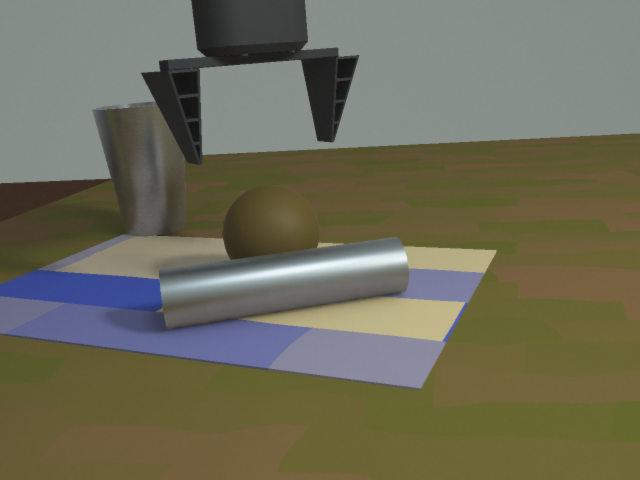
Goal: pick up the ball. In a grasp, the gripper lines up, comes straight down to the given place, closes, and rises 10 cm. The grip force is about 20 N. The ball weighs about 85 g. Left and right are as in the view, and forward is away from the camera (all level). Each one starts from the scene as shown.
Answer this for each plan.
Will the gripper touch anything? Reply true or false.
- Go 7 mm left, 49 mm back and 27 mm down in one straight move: false
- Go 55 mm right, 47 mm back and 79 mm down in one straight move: true
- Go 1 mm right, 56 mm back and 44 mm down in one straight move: false
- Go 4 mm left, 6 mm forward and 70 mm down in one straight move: false
